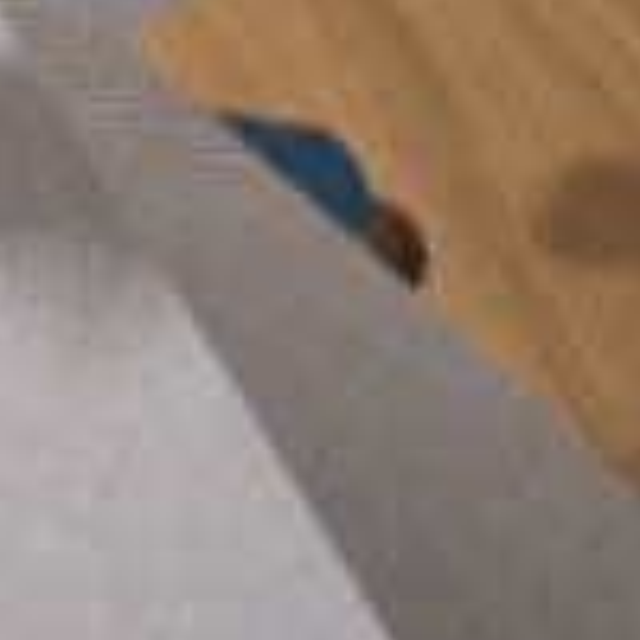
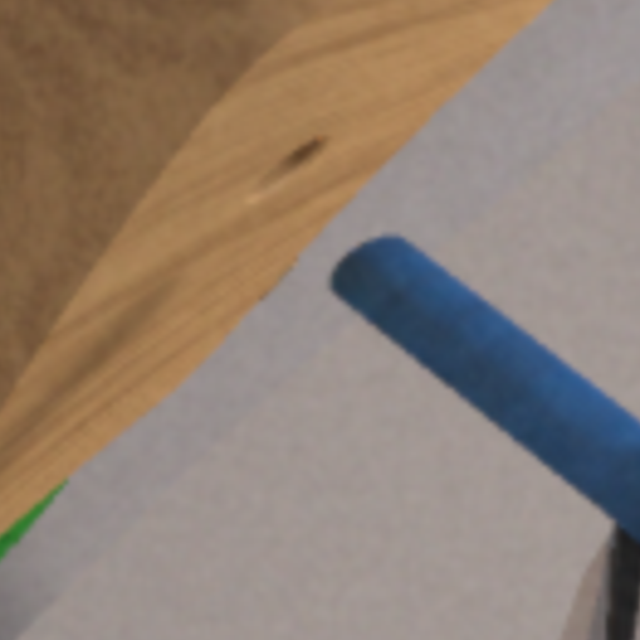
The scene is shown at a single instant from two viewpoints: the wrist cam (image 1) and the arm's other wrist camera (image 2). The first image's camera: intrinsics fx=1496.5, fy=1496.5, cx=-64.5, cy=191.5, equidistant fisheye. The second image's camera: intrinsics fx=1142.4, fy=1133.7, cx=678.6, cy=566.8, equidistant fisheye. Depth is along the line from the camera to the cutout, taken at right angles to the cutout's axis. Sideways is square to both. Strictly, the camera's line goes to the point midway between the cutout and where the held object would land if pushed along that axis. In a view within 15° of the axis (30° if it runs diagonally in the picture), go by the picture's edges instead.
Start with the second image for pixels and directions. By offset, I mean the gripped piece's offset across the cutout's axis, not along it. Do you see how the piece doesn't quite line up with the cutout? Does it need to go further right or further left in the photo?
It needs to go further right.

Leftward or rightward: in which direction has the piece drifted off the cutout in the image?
Leftward
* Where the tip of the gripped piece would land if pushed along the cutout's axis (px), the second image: (283, 174)
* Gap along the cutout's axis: 9.7 mm
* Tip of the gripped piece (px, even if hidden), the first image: (330, 180)

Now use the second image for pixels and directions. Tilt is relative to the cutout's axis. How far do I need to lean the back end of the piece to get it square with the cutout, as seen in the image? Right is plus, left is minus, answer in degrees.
-8°

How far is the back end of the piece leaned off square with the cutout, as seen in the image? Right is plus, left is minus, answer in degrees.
8°
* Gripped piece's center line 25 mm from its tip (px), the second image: (611, 457)

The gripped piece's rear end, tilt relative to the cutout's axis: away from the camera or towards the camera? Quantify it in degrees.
Towards, 23°

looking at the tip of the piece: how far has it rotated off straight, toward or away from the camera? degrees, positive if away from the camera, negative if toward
+23°
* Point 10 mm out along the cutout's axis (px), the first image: (320, 184)
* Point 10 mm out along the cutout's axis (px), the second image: (374, 260)
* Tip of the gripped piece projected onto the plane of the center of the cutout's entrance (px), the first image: (390, 241)
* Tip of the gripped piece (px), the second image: (366, 262)
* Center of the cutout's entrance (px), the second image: (288, 168)
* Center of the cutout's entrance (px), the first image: (382, 247)

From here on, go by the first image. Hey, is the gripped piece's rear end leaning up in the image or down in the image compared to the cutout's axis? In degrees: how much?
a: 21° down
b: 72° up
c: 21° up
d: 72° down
a

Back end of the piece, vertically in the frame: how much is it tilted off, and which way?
21°, down
